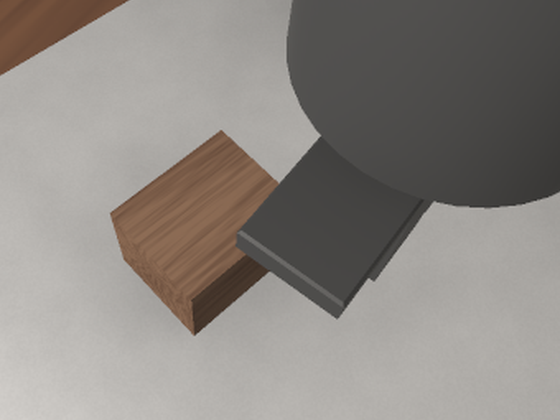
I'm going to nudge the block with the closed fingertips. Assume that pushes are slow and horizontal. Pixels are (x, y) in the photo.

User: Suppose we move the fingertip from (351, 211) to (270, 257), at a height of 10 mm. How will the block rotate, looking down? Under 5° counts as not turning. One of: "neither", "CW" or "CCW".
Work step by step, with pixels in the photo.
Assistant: In the photo, it goes mostly left.
The center of mass is at (207, 234). Projected to the push's height, it's at (207, 242).
The push's line passes below the center of mass.
Pushing left, below the center of mass, turns it clockwise.
Answer: CW
